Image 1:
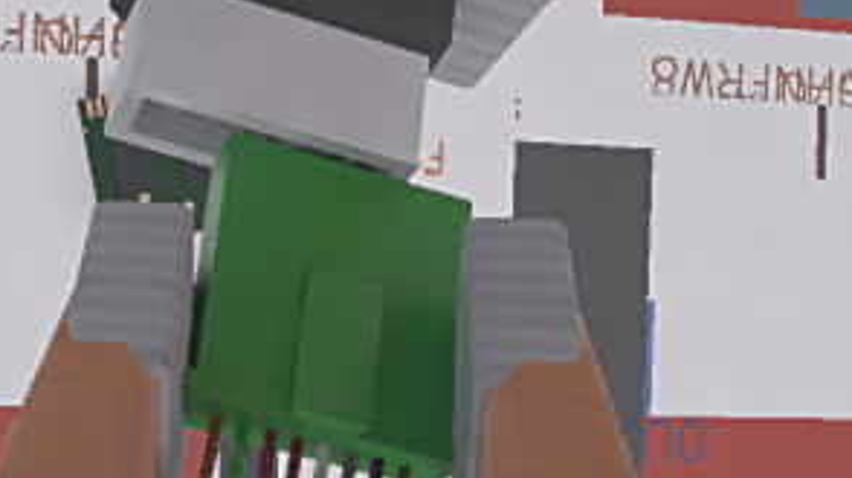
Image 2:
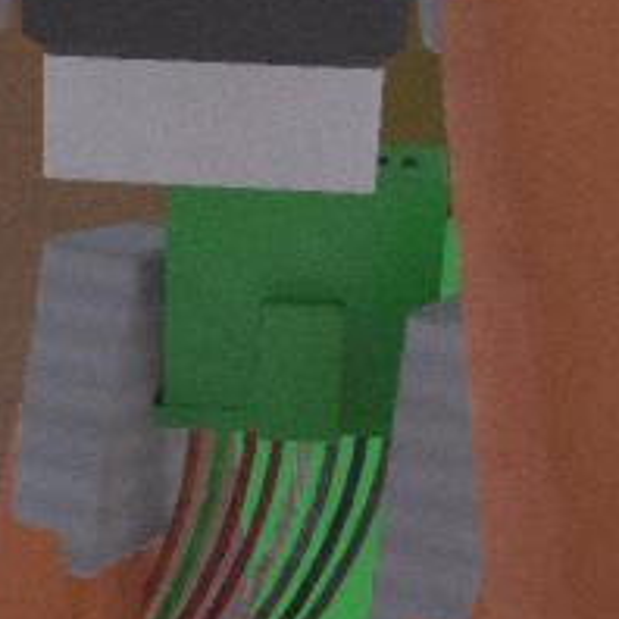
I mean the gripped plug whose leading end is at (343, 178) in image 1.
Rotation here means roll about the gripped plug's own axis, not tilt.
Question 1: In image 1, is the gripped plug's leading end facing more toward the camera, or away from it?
Away

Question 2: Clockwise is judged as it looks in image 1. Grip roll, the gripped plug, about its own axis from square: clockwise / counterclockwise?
Clockwise

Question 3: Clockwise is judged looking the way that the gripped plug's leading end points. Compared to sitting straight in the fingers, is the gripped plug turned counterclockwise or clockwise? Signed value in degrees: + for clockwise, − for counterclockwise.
19
